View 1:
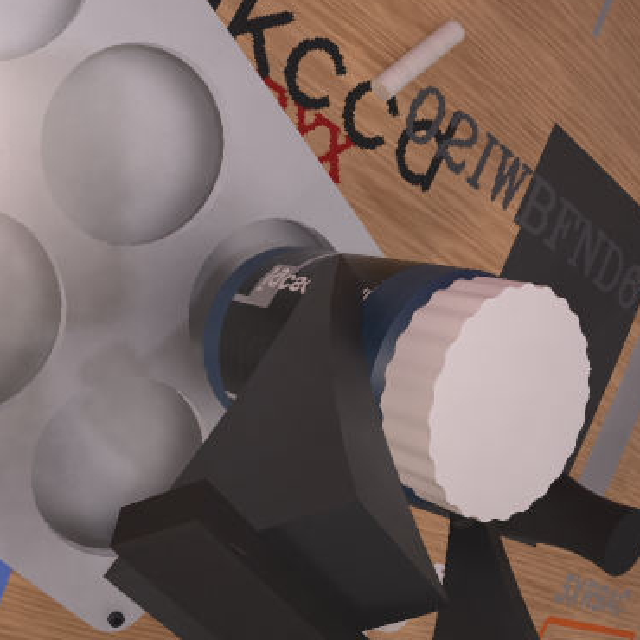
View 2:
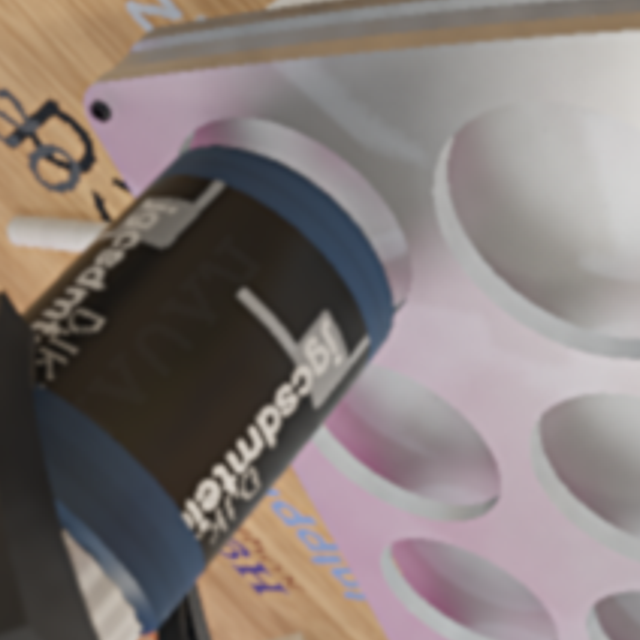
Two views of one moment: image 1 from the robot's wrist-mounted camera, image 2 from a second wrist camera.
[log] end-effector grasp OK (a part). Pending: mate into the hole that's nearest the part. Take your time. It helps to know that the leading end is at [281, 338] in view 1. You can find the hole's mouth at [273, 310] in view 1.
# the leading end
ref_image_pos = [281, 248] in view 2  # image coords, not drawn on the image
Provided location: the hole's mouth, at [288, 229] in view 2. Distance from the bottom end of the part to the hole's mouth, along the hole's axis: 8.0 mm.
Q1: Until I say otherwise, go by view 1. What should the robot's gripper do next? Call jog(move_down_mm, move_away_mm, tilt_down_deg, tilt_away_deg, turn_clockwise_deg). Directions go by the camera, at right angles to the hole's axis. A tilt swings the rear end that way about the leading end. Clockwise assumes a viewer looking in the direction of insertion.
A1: jog(-5.7, -0.2, 4, -2, 0)
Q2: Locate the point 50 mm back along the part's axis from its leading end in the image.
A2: [418, 377]
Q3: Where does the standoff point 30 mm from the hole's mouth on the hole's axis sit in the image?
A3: [338, 335]
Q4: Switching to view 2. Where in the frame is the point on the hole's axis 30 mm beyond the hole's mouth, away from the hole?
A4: [192, 349]
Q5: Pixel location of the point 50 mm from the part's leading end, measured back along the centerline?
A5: [86, 469]
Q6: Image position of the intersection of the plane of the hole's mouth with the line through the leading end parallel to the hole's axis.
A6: [305, 218]
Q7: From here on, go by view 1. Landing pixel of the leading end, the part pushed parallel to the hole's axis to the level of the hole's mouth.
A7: [265, 331]
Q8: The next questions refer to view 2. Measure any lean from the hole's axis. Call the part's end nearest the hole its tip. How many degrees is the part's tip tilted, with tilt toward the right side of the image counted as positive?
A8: 2°
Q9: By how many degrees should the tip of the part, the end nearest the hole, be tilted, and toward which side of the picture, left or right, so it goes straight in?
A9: 2° to the left
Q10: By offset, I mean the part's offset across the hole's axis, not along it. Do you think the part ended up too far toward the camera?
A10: Yes
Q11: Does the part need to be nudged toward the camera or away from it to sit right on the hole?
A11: Away from it
